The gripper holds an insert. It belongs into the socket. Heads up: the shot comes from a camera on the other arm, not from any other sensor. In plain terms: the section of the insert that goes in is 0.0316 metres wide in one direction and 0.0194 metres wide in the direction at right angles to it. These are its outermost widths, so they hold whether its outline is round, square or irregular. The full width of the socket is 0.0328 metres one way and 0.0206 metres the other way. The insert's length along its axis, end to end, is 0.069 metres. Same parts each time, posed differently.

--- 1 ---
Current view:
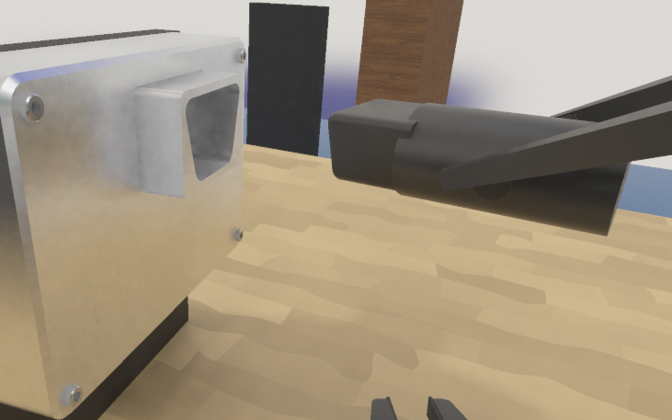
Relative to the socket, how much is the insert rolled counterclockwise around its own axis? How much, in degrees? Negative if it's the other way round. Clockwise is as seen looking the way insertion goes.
1
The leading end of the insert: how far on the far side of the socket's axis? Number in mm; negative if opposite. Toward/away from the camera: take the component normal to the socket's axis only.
30.9
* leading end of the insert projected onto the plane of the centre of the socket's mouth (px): (256, 127)

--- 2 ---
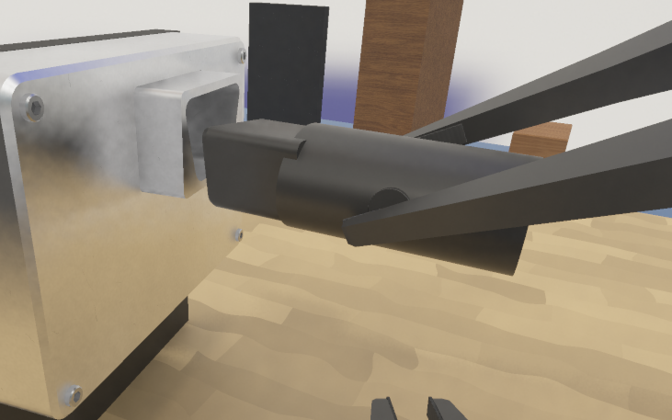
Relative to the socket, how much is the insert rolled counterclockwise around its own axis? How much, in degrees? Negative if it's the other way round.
-6
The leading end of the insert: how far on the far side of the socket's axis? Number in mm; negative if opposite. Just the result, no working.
-2.0
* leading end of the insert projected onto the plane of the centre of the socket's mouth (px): (209, 158)

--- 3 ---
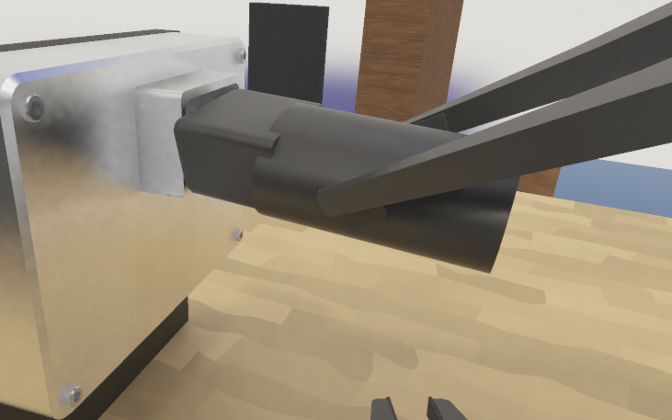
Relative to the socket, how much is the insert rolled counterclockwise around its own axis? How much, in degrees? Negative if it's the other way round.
6
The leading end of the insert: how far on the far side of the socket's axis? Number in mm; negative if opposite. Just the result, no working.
-7.5
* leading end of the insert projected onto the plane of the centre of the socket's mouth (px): (202, 140)

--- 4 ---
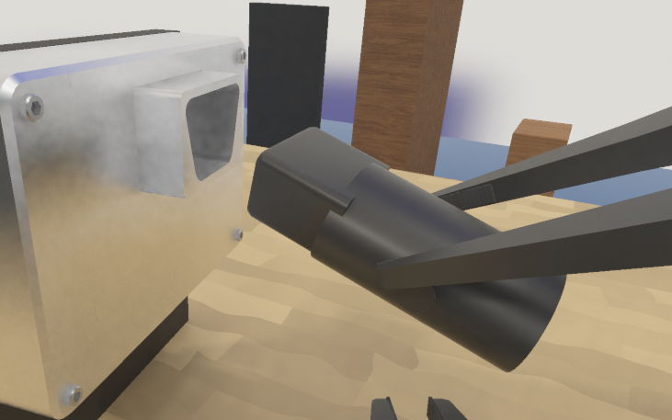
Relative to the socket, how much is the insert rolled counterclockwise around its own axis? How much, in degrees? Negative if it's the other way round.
3
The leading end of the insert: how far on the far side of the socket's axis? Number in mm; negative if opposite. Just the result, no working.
1.7
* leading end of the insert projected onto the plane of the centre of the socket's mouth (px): (214, 162)

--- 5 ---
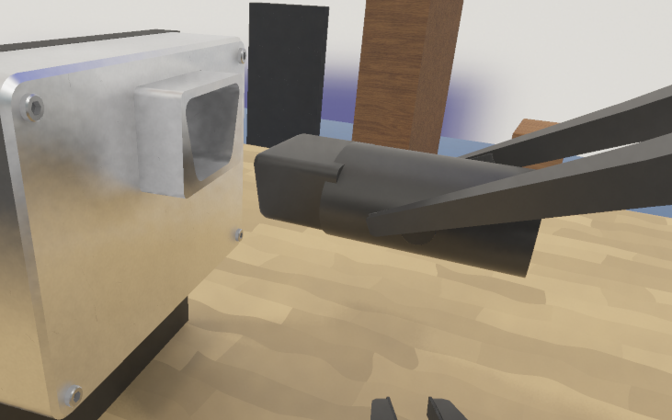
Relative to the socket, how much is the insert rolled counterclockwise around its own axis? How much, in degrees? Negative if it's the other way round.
0
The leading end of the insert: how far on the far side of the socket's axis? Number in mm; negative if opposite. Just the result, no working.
21.0
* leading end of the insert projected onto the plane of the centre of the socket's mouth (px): (239, 170)

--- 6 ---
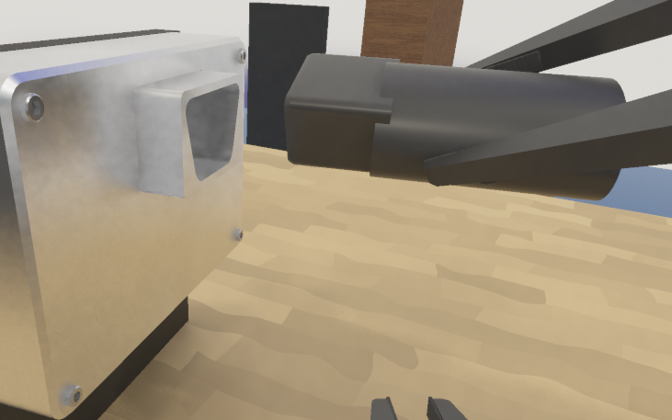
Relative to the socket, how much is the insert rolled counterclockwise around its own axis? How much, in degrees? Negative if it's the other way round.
14
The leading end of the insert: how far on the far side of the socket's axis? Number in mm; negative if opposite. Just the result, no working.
3.6
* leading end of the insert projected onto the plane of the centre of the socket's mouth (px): (223, 103)

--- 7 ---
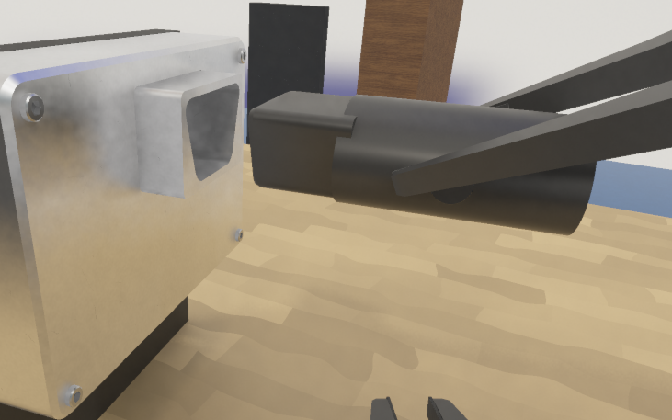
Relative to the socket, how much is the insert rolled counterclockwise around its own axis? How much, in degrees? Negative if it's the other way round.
0
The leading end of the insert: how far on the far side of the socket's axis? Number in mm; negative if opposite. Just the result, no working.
0.0
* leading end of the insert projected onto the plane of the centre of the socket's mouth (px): (215, 132)

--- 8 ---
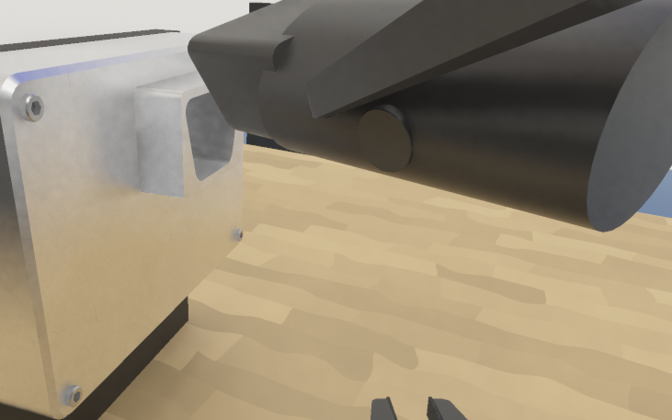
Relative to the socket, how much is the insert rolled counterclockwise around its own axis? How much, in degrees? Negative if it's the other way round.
15
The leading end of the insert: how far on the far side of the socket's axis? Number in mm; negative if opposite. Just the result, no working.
-26.5
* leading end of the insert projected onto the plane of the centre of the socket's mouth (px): (169, 57)
